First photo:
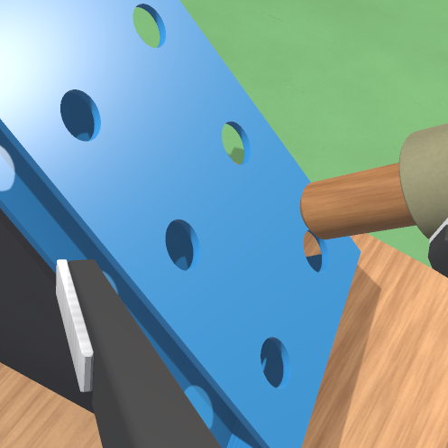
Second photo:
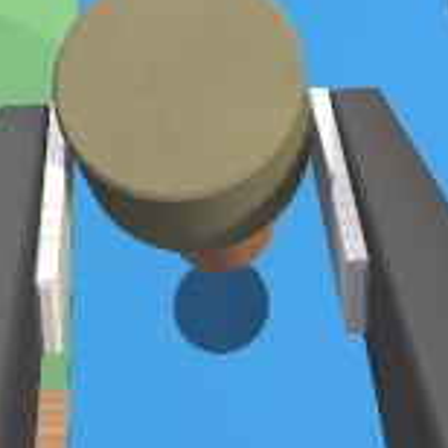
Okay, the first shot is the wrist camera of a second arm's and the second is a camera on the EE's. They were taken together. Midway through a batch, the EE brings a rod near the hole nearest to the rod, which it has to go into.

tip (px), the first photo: [313, 211]
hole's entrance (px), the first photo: [183, 244]
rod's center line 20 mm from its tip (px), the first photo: [393, 196]
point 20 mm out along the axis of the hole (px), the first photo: [243, 230]
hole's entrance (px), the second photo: [221, 303]
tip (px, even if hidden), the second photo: [222, 221]
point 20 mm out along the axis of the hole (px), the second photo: [218, 266]
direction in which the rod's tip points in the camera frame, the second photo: [0.06, 0.53, 0.85]
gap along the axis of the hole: 39.7 mm
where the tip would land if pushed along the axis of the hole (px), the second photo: [226, 302]
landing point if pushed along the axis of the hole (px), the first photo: [184, 242]
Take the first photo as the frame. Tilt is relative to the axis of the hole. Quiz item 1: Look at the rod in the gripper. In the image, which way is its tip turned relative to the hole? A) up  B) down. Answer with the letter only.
A
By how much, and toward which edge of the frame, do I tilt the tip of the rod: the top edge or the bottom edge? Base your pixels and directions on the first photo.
2° toward the bottom edge
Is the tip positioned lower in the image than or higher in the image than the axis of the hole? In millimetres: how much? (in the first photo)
higher, 0.5 mm
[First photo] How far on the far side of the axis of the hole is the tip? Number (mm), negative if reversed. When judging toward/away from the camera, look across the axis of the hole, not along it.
0.6
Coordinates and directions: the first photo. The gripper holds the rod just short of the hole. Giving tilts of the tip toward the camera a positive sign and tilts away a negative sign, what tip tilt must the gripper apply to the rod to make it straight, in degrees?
+4°
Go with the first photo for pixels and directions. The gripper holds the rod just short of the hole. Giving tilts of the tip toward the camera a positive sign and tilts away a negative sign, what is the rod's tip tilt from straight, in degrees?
-4°
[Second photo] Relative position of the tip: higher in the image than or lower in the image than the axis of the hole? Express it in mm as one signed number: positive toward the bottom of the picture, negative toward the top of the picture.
-0.1
